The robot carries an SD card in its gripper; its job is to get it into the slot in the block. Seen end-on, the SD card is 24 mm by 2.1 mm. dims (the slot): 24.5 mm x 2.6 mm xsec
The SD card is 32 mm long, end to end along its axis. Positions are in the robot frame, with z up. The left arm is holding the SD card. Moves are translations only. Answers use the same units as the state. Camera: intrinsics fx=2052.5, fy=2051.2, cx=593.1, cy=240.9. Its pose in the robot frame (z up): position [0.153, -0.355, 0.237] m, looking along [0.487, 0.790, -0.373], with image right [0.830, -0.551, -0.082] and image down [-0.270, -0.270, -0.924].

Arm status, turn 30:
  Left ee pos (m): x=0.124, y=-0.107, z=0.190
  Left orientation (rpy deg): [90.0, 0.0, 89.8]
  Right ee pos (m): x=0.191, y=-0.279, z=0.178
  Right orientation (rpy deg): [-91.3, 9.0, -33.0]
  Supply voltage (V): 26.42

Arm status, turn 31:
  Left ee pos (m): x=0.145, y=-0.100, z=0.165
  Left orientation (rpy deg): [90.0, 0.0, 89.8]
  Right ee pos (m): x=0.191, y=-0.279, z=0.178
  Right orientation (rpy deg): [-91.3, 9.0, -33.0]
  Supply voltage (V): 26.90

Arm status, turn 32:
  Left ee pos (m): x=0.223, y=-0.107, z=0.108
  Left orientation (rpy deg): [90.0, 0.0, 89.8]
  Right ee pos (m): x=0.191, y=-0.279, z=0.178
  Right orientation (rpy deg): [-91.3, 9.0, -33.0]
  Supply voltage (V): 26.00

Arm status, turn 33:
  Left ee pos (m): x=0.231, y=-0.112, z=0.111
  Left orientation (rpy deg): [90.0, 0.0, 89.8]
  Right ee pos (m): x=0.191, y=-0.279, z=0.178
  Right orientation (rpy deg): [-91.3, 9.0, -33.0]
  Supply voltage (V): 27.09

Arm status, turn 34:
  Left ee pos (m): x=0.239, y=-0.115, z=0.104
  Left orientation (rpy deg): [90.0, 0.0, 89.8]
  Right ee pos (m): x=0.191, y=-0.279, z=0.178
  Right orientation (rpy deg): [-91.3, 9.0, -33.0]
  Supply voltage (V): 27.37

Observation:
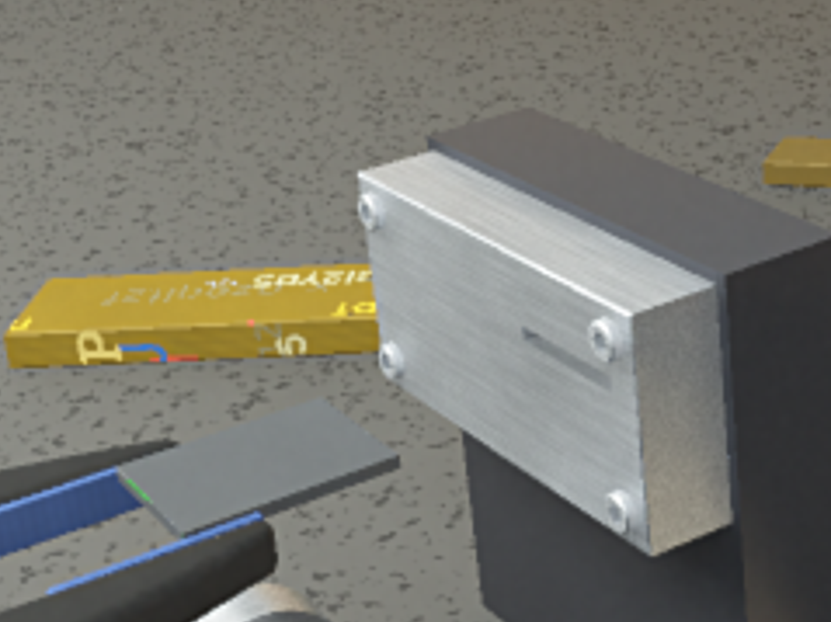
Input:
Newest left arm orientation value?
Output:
[90.0, 0.0, 89.8]
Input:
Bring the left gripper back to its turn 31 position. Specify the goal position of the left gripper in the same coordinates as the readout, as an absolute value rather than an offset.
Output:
x=0.145, y=-0.100, z=0.165
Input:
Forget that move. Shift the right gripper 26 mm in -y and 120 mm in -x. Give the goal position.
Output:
x=0.071, y=-0.305, z=0.178
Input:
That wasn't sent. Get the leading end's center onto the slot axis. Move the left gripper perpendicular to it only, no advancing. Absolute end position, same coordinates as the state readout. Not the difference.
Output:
x=0.239, y=-0.115, z=0.104
